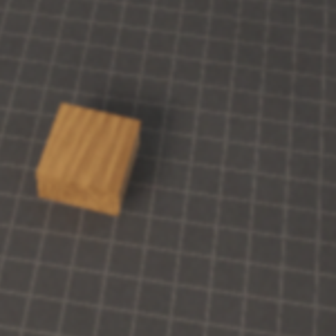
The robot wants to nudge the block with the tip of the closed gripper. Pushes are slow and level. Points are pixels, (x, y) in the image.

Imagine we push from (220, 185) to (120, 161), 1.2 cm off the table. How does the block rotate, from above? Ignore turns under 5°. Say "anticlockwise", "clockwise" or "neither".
neither
